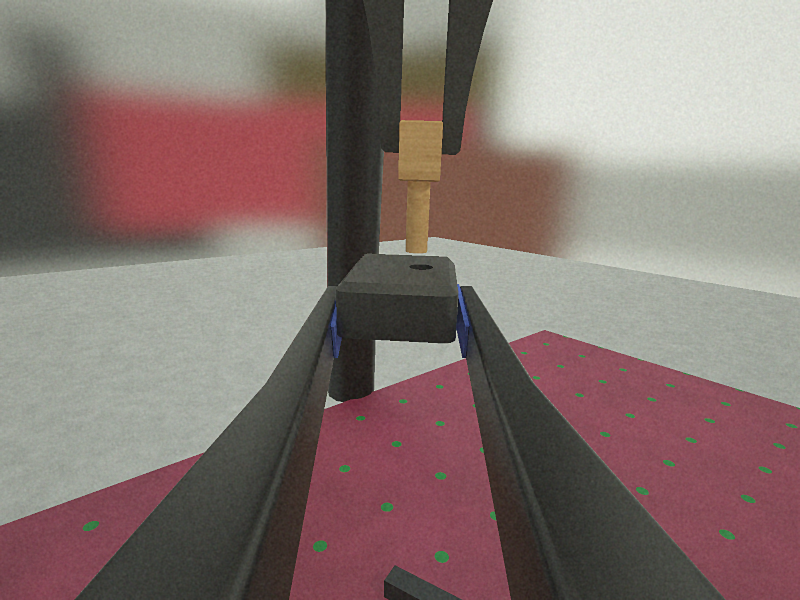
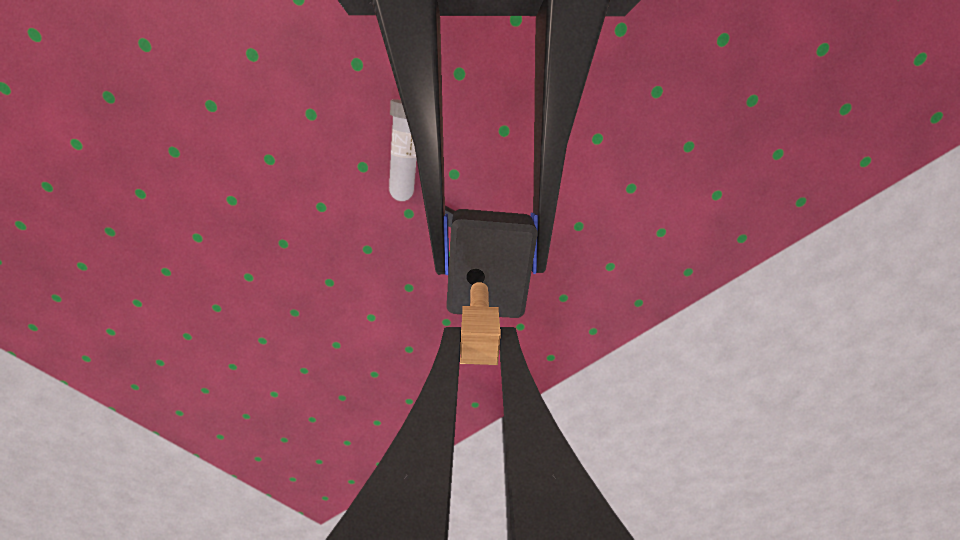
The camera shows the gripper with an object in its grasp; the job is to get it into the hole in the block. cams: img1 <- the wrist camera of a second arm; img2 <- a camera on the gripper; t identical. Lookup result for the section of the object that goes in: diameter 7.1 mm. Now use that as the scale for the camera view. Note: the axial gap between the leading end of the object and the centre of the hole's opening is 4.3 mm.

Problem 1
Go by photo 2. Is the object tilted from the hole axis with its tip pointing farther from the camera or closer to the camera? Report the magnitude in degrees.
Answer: 0.3 deg closer
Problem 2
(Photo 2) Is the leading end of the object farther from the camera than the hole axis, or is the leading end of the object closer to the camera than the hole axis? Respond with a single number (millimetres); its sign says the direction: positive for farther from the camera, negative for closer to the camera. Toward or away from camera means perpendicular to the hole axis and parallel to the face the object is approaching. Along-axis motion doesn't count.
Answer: +3.7
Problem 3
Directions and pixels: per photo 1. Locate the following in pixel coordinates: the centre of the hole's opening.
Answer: (421, 267)
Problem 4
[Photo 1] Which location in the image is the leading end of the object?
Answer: (416, 251)
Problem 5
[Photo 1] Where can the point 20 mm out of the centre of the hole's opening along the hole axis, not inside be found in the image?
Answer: (423, 203)
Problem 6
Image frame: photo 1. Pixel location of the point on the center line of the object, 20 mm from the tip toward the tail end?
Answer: (418, 188)
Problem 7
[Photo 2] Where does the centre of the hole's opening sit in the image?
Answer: (475, 277)
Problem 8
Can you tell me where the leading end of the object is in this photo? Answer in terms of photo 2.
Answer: (479, 290)
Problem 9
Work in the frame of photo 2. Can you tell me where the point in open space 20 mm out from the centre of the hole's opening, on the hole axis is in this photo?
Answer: (475, 301)
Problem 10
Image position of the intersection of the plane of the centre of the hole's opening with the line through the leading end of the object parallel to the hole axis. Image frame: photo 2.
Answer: (479, 285)
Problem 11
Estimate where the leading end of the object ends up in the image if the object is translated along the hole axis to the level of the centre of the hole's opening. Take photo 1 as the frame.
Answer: (415, 264)
